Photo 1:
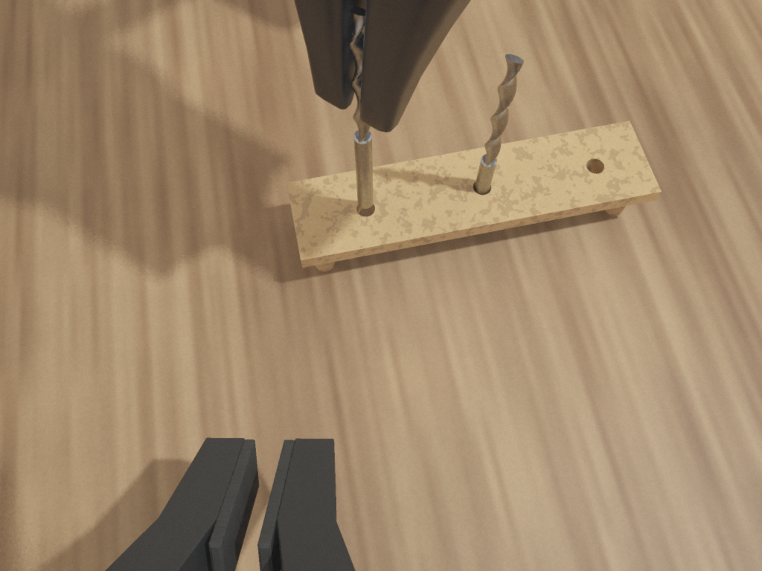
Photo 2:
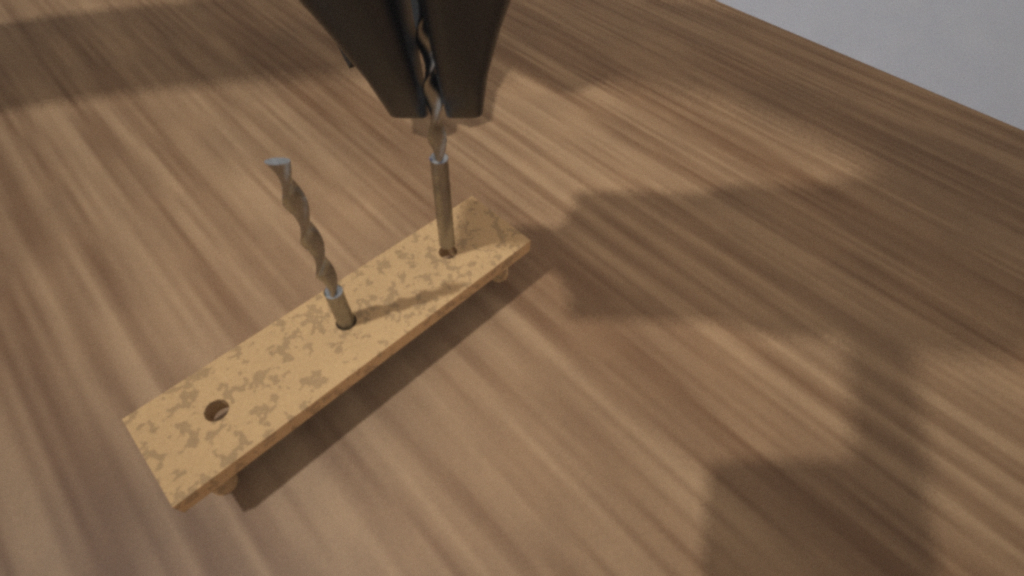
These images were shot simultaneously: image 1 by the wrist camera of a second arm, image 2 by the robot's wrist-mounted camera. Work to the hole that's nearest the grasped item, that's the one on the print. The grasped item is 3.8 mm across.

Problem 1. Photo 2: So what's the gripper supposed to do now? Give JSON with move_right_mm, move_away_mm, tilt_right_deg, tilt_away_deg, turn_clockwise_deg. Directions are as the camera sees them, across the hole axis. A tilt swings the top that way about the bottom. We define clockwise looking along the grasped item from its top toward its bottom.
{"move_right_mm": 0.0, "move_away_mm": 0.0, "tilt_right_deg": 0, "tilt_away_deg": 0, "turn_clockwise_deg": 0}
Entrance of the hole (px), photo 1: [365, 208]
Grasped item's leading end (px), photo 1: [365, 202]
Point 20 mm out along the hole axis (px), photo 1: [363, 161]
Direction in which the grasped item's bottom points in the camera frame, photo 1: [0.00, 0.40, 0.91]
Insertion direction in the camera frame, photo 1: [0.00, 0.41, 0.91]
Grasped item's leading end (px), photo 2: [447, 244]
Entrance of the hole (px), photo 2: [447, 251]
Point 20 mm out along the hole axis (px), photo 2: [442, 191]
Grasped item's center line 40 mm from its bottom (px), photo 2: [432, 94]
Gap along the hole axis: 2.8 mm
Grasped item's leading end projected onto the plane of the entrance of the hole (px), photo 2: [447, 251]
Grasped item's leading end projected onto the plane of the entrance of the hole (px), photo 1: [365, 208]
